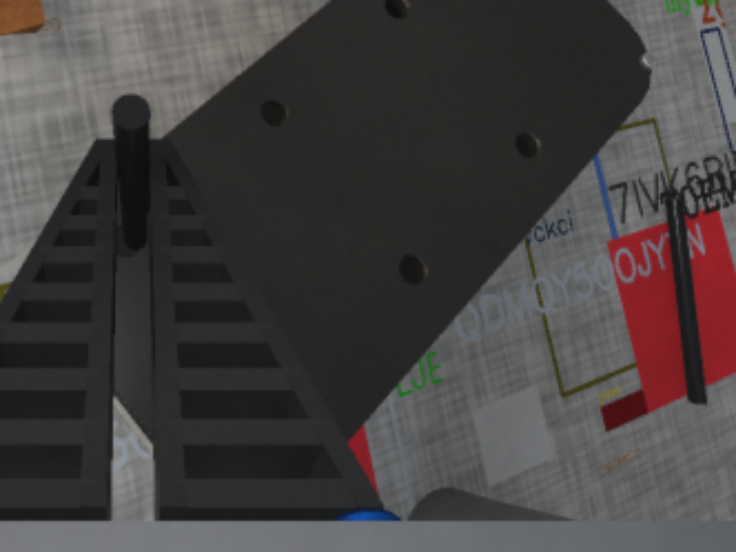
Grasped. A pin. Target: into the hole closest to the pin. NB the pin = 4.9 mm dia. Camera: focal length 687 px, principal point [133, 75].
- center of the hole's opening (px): [126, 240]
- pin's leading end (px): [135, 238]
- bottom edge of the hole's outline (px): [126, 255]
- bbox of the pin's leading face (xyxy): [123, 226, 147, 250]
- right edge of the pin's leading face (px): [147, 238]
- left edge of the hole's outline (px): [112, 240]
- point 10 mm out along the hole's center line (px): [134, 235]
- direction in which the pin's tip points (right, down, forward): [0.01, 0.46, 0.89]

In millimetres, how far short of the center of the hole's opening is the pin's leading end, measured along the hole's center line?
Unclear from nearly end-on: roughly 0 to 10 mm. A look from the side would help.
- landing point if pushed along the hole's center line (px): [133, 239]

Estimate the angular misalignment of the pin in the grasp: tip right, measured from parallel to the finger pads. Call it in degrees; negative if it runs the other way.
1

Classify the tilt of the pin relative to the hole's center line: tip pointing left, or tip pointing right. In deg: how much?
right, 10°

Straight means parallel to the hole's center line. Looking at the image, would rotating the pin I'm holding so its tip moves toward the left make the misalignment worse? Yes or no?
No

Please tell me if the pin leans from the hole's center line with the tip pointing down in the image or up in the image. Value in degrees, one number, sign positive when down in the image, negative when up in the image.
8
